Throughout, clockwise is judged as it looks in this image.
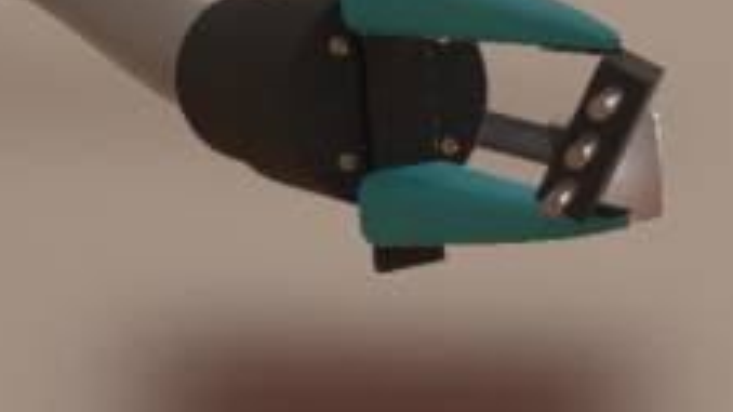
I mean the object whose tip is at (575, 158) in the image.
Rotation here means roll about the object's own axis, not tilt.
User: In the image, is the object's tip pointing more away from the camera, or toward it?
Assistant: toward
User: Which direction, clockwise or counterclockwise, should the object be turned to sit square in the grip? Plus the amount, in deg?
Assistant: counterclockwise, 29°
